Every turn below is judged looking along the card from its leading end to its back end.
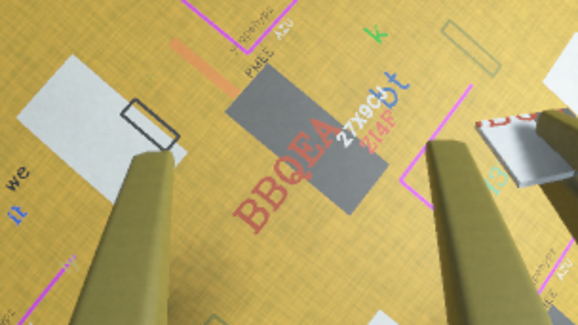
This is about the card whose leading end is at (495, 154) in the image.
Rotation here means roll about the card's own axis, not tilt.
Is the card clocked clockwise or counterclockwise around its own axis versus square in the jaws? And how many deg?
clockwise, 8°

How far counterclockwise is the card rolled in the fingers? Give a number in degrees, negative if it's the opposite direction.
-8
